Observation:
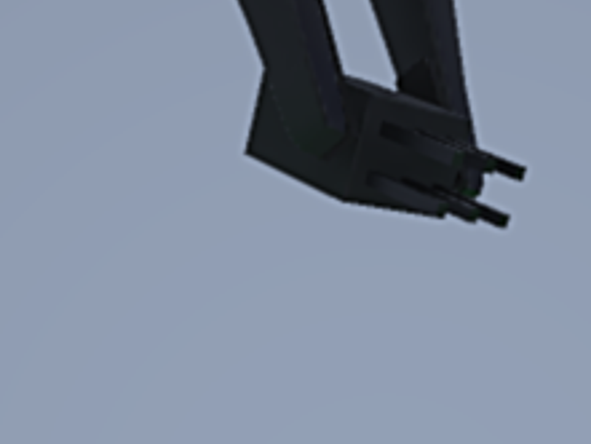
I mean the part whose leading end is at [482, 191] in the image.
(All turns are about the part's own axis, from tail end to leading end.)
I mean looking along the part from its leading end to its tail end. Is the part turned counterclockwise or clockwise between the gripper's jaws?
counterclockwise
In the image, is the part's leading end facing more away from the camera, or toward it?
toward
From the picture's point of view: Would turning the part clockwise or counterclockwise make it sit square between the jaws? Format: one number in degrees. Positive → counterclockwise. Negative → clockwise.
-7
